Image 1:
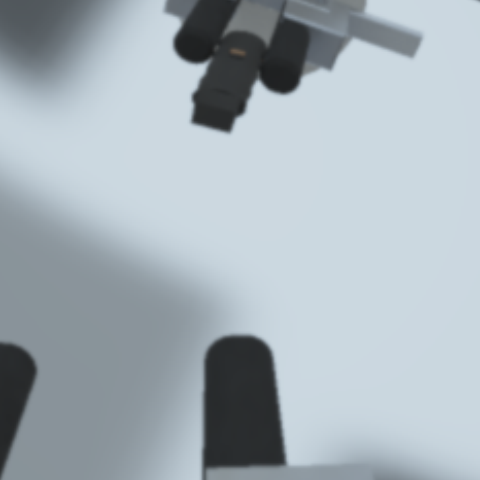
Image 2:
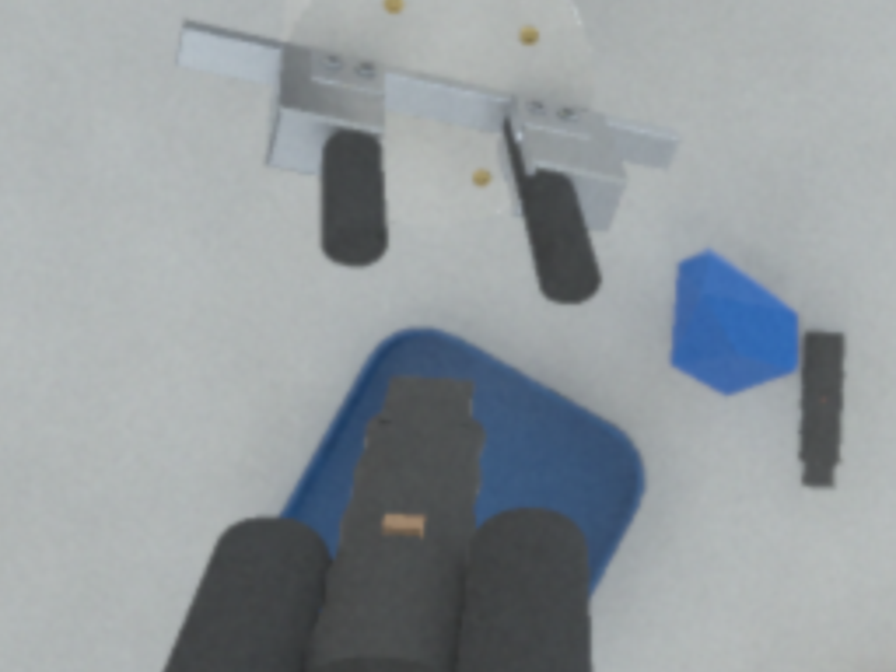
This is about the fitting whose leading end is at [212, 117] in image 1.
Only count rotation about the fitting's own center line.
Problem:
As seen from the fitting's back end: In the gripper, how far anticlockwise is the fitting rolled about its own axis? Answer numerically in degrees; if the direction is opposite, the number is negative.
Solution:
-6
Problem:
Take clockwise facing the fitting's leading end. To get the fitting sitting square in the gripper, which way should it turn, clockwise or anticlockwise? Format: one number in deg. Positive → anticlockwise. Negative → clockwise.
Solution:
-6
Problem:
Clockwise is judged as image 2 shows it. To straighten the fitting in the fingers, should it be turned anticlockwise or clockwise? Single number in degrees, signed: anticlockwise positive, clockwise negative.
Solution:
6
